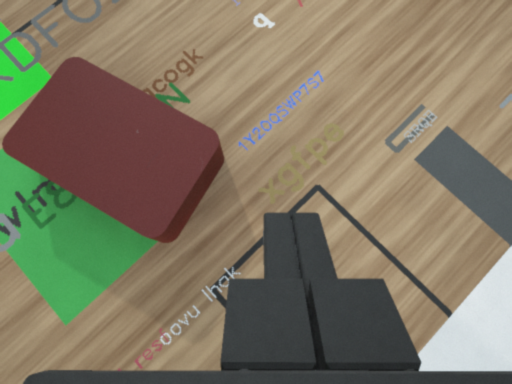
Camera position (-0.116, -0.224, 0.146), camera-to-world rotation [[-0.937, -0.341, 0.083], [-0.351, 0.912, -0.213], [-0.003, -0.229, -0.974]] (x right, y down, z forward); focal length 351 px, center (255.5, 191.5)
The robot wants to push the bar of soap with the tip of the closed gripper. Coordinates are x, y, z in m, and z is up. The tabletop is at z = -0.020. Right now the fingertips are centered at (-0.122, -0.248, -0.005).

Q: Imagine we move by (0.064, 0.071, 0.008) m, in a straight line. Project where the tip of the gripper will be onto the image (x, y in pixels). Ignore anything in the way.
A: (73, 339)

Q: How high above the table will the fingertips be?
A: 0.022 m

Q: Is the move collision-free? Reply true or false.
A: true

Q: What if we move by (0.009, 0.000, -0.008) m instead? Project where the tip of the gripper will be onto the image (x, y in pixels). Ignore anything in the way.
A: (270, 223)
